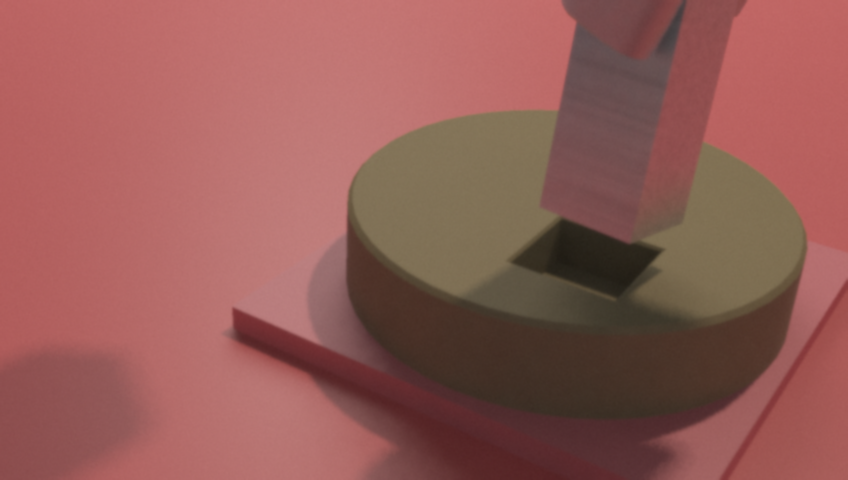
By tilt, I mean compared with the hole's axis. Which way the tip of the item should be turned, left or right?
It should be turned to the right.

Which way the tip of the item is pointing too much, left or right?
It points too much to the left.

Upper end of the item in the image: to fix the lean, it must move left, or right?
left

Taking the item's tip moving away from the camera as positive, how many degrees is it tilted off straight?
-9.7°

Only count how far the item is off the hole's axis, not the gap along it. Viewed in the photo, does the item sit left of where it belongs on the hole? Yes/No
No

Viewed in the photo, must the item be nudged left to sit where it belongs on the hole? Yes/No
Yes

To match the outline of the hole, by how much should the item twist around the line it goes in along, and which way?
Anticlockwise, 7.9°.

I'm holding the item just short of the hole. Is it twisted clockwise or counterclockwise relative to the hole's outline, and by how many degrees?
Clockwise, 7.9 degrees.

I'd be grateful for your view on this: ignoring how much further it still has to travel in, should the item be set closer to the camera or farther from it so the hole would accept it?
farther
